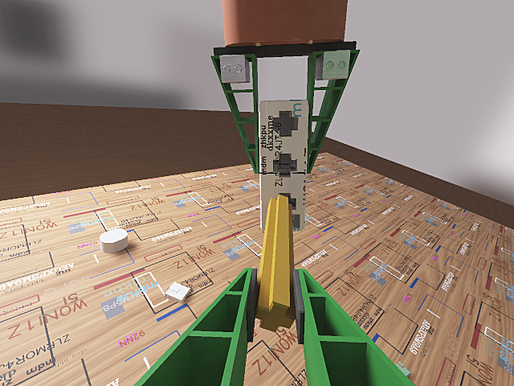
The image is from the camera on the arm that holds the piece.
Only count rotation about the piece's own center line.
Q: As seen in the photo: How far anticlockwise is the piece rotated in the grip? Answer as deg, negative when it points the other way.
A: -20
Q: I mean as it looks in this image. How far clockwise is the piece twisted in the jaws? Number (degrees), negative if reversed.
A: 20
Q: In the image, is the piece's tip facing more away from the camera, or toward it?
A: away
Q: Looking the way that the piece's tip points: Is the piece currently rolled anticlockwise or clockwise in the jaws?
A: clockwise
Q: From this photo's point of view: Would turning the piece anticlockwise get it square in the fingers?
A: yes
